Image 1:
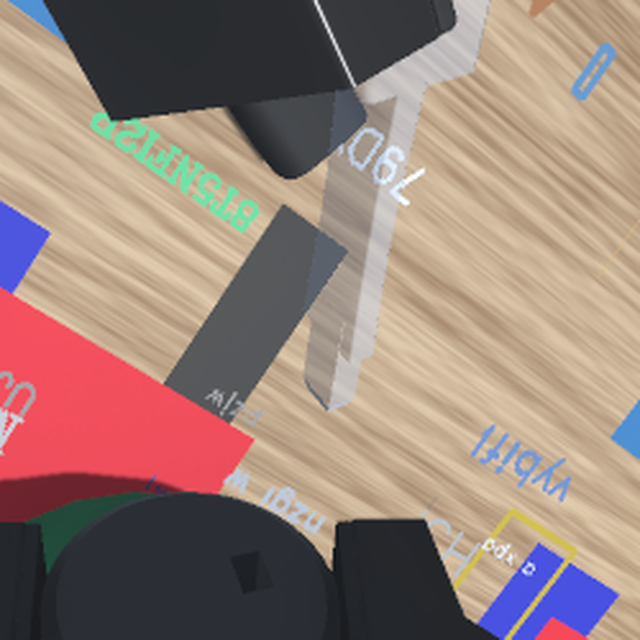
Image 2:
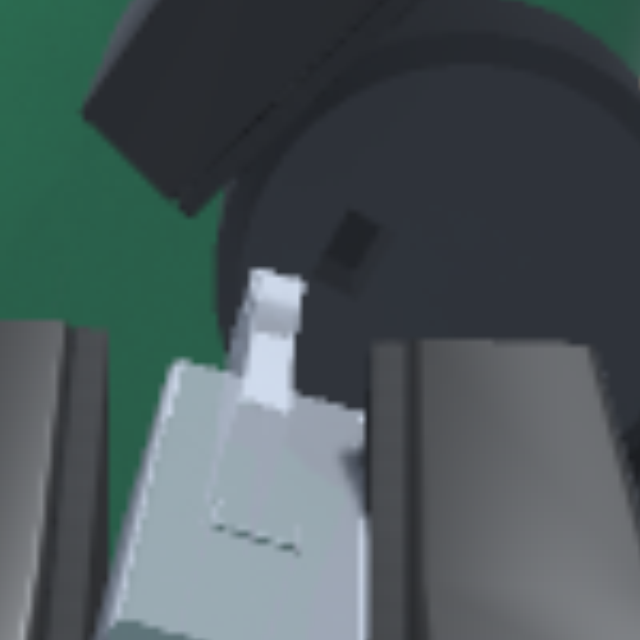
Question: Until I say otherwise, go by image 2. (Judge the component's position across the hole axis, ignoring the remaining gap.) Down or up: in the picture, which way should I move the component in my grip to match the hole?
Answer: down
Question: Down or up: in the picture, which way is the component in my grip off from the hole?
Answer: up
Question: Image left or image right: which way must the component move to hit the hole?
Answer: Image right
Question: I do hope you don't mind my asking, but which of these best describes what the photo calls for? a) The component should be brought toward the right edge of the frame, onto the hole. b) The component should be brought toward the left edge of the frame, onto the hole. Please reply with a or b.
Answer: a
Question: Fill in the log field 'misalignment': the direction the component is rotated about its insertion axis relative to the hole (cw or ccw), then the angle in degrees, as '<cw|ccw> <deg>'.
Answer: ccw 12
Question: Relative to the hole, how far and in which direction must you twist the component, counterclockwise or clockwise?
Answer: Twist it 12° clockwise.
